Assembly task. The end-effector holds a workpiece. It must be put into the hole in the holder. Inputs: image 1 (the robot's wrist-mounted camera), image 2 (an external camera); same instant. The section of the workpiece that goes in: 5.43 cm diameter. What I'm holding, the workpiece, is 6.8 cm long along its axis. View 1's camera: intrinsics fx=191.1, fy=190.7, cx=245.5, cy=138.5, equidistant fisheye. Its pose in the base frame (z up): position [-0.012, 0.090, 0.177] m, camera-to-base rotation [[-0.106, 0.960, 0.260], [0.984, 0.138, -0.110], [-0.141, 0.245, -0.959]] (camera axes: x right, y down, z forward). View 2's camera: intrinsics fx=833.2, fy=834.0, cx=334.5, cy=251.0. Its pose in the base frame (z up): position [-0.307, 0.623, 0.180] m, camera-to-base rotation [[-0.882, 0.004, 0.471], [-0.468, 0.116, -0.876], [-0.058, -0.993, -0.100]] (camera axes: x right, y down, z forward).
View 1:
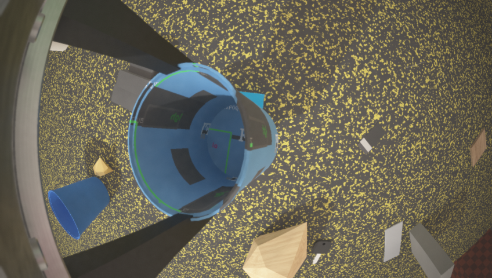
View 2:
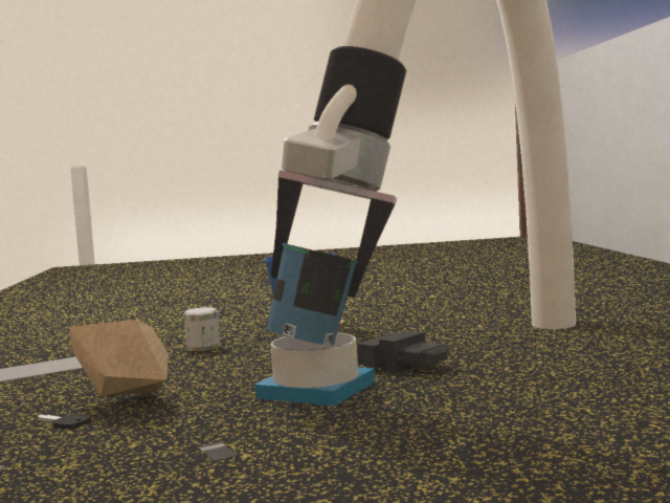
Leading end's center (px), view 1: x=239, y=140
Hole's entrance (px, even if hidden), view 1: x=209, y=136
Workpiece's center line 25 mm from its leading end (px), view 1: x=223, y=141
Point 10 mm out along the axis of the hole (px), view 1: x=205, y=140
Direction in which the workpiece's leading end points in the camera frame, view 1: [0.35, 0.00, 0.94]
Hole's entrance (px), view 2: x=313, y=340
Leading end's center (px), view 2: x=300, y=336
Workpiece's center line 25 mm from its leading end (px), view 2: x=308, y=305
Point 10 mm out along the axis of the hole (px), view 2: x=312, y=328
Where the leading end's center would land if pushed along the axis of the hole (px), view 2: x=301, y=347
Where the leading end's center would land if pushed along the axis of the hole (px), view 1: x=241, y=137
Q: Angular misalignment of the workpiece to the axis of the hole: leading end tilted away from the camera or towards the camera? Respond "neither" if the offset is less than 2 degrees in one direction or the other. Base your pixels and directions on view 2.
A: Towards
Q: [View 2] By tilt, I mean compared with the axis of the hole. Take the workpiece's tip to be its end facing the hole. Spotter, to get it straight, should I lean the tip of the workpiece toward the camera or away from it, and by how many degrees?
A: Away from the camera, 6°
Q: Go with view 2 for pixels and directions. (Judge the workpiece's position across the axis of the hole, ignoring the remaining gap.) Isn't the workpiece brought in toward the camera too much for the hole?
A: Yes
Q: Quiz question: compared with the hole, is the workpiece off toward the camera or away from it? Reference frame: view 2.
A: Toward it
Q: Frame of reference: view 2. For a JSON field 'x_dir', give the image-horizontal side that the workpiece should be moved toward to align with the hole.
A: right
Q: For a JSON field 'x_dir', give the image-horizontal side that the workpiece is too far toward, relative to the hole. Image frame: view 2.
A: left
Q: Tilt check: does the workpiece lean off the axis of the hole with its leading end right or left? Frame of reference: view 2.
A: Left
